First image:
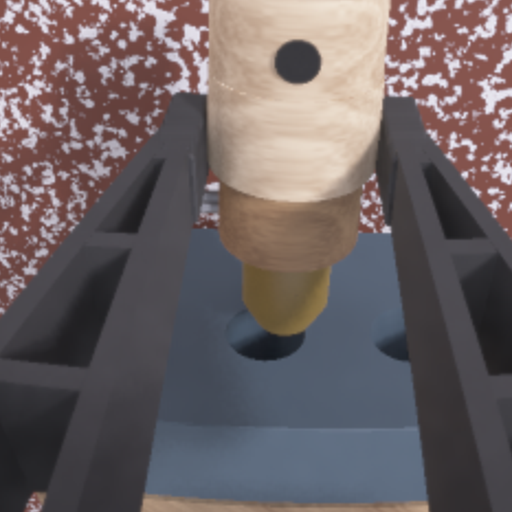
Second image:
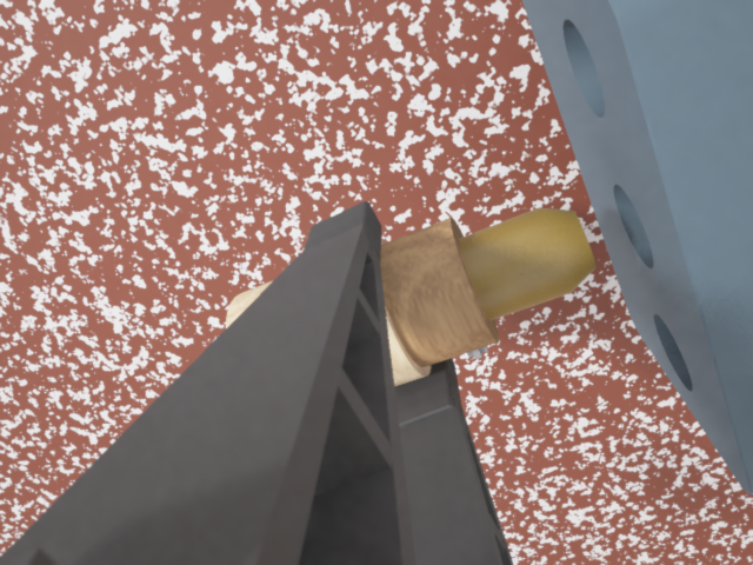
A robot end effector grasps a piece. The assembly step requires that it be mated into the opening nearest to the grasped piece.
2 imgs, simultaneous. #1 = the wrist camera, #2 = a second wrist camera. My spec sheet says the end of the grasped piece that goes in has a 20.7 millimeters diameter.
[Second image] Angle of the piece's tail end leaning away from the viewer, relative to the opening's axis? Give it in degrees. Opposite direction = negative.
+1
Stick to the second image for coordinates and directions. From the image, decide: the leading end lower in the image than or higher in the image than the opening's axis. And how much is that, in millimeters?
higher, 1.4 mm
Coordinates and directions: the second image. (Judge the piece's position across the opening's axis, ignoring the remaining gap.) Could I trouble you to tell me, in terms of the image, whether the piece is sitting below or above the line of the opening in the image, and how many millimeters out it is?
Above, 1.4 mm
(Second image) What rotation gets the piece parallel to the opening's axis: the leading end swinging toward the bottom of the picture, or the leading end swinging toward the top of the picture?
up
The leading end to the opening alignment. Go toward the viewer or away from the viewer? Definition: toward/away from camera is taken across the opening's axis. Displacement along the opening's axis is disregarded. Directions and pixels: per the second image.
away
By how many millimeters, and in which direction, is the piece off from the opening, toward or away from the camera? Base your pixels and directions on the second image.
7.6 mm toward the camera
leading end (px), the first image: (283, 316)
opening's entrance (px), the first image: (265, 332)
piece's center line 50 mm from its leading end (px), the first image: (293, 135)
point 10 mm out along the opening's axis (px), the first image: (265, 304)
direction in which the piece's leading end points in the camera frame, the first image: [-0.04, 0.92, 0.40]
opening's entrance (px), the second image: (632, 226)
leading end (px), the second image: (584, 239)
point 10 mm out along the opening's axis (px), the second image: (590, 243)
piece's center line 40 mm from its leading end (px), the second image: (420, 299)
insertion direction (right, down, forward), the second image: [0.90, -0.37, -0.23]
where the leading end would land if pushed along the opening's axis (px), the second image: (636, 218)
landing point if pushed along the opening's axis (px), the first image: (283, 349)
